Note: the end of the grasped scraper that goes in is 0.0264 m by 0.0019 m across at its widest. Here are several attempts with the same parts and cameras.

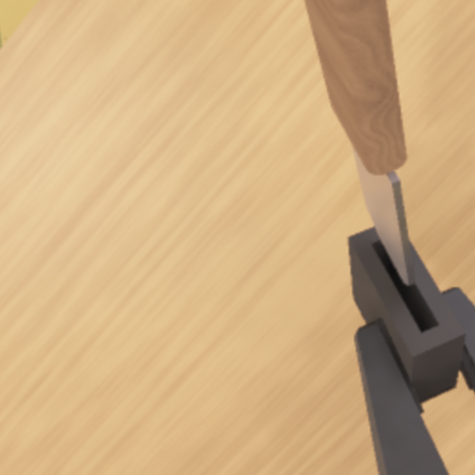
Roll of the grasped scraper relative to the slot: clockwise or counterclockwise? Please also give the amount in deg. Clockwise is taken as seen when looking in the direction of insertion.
1.3 deg clockwise

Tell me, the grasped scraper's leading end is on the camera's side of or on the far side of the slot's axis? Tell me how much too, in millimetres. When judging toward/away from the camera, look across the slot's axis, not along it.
5.6 mm to the far side

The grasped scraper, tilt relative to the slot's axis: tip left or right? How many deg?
5.4 deg right

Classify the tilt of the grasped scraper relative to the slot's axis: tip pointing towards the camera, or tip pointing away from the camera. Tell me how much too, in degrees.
3.0 deg away

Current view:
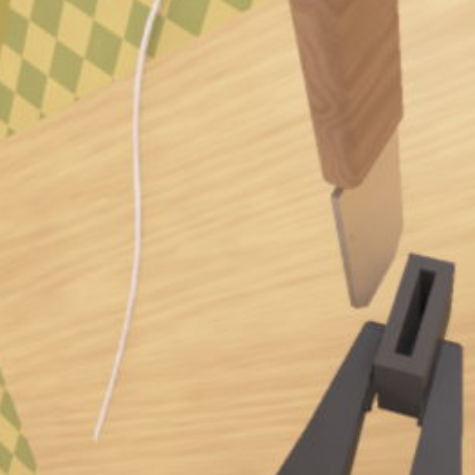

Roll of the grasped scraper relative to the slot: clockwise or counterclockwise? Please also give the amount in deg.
9.3 deg clockwise

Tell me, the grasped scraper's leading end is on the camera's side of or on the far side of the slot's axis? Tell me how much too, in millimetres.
9.1 mm to the camera's side

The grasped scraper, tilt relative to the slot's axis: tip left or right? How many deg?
1.5 deg right

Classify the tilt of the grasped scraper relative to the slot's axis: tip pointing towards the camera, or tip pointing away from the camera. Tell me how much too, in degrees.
0.5 deg towards

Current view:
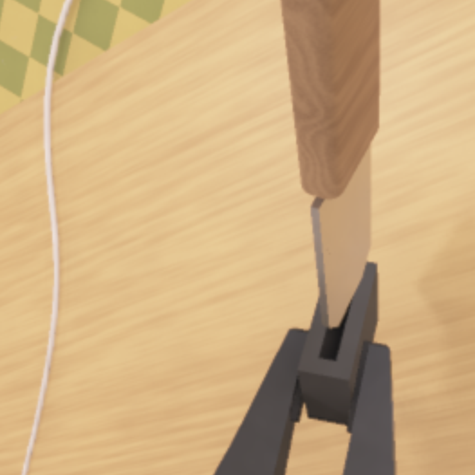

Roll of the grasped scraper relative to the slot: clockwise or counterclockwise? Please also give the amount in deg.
10.1 deg clockwise

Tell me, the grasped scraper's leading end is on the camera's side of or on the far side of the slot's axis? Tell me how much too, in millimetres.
12.0 mm to the camera's side

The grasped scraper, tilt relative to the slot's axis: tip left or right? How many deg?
0.9 deg left

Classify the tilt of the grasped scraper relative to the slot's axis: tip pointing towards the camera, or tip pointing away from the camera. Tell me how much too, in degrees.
2.0 deg towards

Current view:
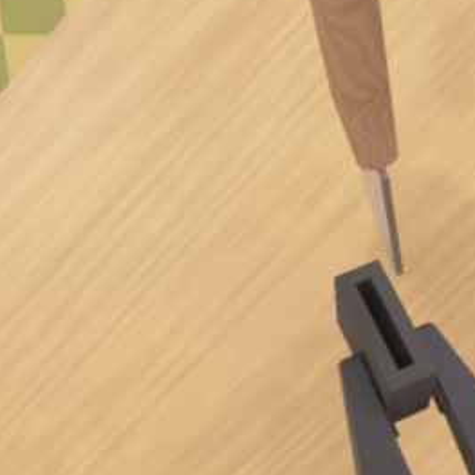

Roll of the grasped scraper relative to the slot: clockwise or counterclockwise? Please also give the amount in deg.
7.5 deg clockwise

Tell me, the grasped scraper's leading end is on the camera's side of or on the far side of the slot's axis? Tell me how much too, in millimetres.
9.5 mm to the far side

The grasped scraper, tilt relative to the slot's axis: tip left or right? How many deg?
6.5 deg right

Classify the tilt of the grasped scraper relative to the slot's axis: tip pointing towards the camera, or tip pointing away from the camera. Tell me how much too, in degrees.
0.9 deg away

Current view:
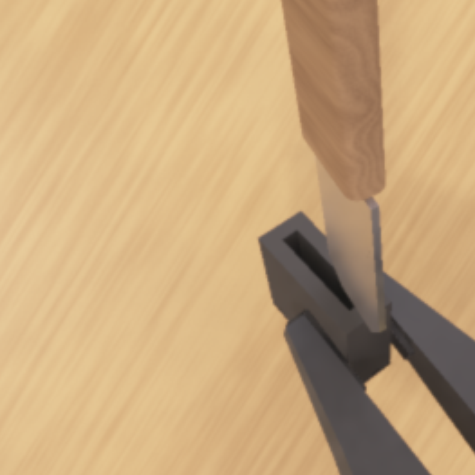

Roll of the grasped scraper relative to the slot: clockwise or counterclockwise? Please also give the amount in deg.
11.0 deg clockwise

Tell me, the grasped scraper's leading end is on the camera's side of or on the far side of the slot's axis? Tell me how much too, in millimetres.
15.0 mm to the camera's side

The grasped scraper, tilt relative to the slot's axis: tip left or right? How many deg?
1.3 deg right

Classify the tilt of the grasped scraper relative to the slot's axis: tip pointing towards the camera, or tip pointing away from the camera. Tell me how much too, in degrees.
2.4 deg towards

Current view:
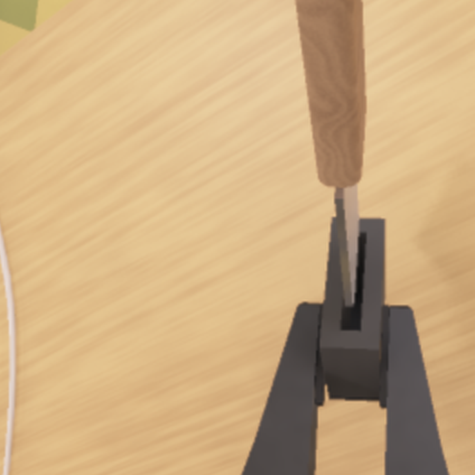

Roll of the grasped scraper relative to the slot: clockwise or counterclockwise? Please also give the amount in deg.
0.0 deg

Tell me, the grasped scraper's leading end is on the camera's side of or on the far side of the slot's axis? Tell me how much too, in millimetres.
0.0 mm

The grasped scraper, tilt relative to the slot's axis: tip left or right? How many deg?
0.0 deg

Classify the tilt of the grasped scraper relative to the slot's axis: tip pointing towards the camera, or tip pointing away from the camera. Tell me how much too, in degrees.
0.0 deg

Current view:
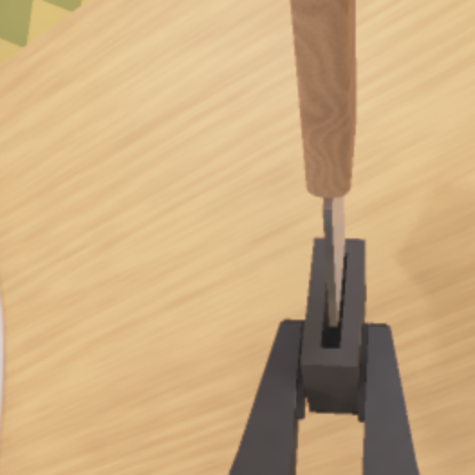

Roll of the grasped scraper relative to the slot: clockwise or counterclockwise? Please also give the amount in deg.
0.0 deg

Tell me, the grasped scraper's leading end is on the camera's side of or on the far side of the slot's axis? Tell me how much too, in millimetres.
6.1 mm to the camera's side

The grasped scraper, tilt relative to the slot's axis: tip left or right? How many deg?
1.0 deg left

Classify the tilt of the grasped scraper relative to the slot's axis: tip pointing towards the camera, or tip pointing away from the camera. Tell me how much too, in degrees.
3.1 deg towards

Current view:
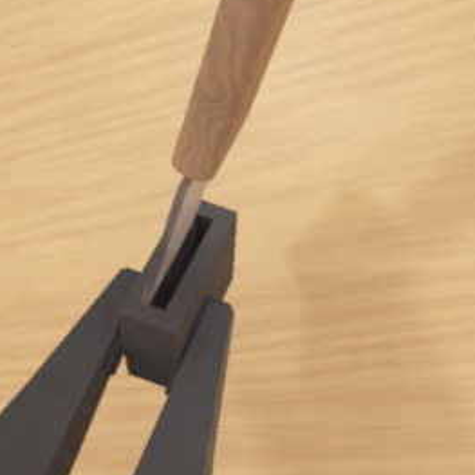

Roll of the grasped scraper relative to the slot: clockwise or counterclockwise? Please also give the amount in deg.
1.3 deg counterclockwise

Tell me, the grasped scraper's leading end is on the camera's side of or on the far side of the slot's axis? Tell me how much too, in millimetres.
5.7 mm to the camera's side

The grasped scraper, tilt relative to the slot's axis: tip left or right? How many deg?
12.3 deg left
